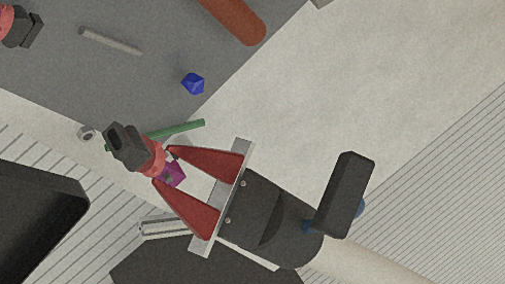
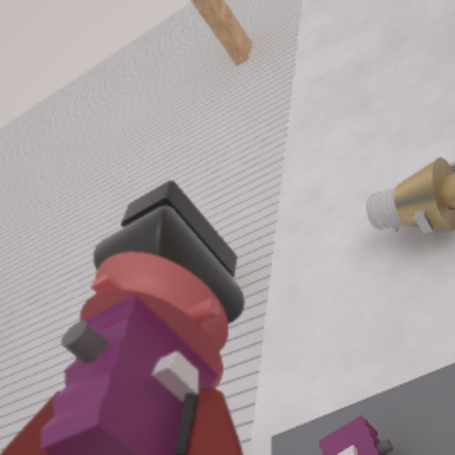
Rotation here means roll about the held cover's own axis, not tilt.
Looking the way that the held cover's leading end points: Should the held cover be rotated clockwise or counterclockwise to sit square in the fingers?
Clockwise

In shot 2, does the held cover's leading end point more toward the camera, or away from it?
Away

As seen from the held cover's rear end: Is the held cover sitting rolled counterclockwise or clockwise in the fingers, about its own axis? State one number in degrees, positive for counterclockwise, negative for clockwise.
30.6
